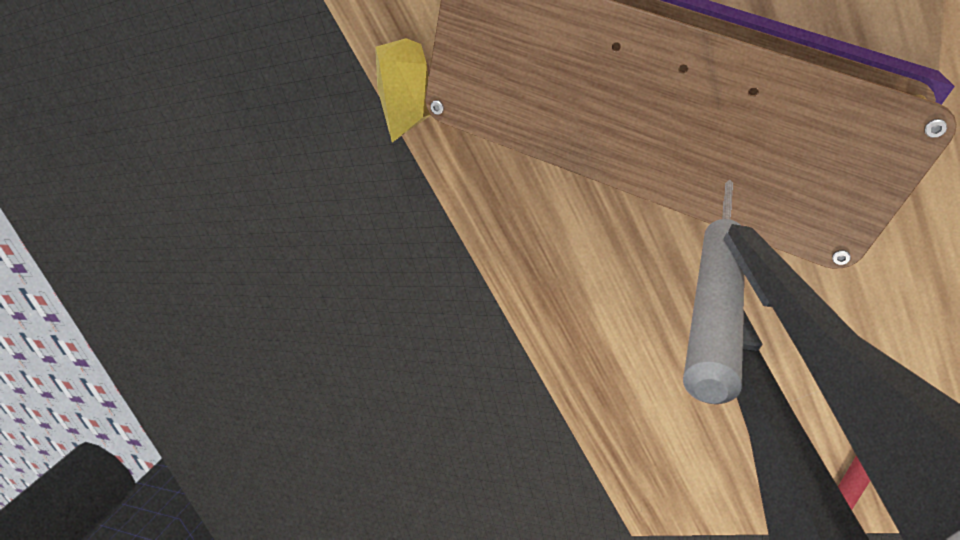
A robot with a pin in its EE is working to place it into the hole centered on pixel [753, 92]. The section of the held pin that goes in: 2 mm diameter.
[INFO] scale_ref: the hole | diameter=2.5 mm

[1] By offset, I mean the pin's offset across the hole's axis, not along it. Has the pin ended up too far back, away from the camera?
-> Yes

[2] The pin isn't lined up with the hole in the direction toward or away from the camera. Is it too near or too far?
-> Too far

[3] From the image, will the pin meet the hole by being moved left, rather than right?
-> No
